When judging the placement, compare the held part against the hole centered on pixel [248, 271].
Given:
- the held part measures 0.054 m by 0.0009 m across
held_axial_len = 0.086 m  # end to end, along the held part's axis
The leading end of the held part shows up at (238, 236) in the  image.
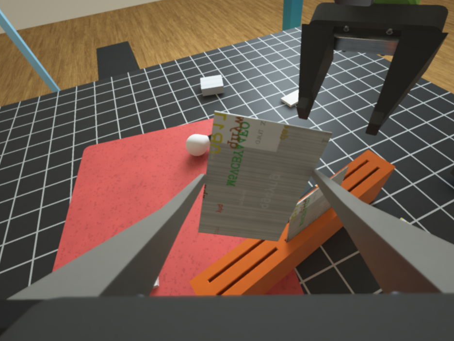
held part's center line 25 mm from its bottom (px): (246, 212)
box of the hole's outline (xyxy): [216, 247, 277, 297]
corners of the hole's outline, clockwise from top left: (216, 294), (275, 247), (277, 249), (218, 297)
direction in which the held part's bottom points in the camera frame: [-0.20, 0.77, 0.61]
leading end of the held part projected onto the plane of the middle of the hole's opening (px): (242, 255)
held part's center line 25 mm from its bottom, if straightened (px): (235, 218)

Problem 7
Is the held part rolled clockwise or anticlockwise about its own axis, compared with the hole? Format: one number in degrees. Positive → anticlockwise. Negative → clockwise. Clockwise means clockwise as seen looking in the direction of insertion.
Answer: -36

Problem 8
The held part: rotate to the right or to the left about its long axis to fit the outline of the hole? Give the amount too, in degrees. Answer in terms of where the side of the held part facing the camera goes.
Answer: 36 degrees right

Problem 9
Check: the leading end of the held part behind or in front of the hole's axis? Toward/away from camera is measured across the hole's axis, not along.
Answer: behind

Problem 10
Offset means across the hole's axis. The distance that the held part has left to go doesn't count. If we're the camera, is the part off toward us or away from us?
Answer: away from us

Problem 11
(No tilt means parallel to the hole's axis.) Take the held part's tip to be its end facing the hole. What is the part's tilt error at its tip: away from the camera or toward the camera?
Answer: The tip is off by 8° toward the camera.

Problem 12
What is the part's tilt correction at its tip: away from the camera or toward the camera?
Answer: The tip needs 8° away from the camera.

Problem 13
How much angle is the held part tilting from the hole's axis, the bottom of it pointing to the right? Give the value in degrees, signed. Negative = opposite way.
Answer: -18

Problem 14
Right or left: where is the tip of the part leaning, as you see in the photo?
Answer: left
